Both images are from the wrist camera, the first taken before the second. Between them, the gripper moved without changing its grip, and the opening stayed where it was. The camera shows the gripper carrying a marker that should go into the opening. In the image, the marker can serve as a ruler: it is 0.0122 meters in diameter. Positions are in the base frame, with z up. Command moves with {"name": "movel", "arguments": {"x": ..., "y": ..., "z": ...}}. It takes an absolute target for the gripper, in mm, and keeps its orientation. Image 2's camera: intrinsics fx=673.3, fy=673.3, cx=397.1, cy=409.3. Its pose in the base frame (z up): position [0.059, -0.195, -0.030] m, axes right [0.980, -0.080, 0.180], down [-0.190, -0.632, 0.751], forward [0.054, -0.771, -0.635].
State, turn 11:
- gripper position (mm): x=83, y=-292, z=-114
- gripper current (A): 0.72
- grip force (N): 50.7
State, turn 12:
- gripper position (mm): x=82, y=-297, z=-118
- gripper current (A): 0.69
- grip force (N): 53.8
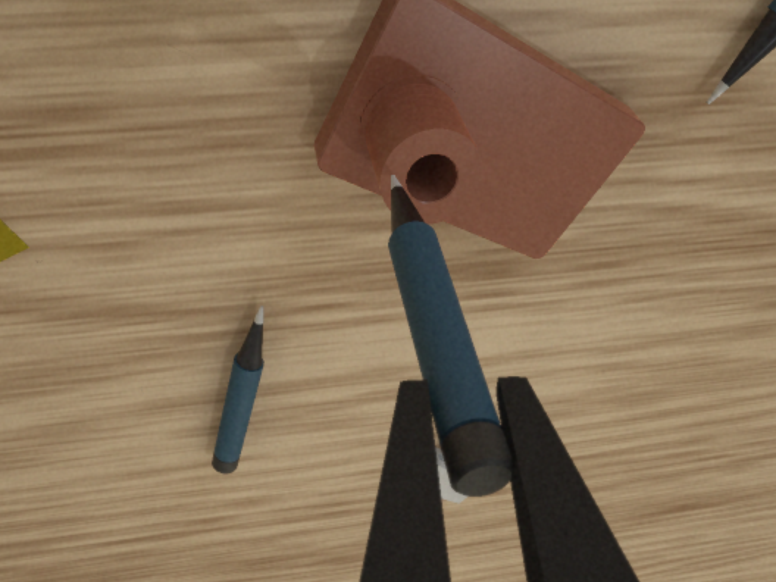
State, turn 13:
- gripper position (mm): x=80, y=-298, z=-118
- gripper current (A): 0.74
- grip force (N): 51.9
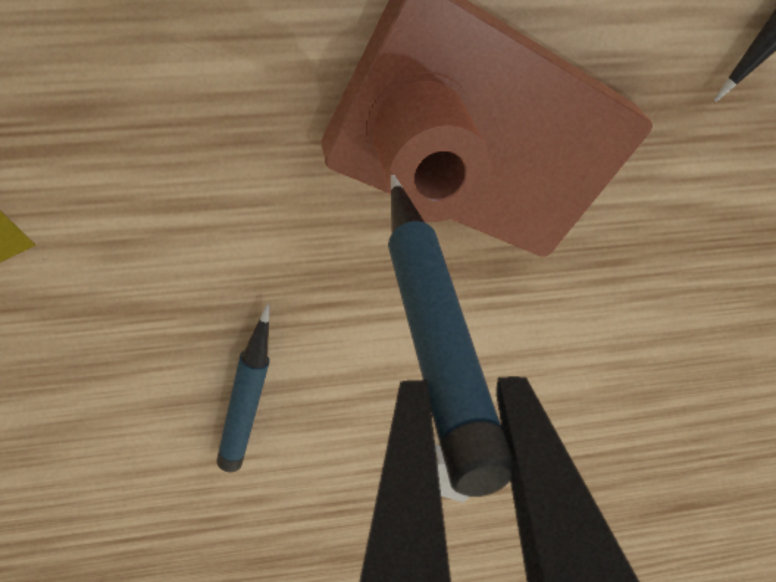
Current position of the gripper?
x=80, y=-298, z=-118
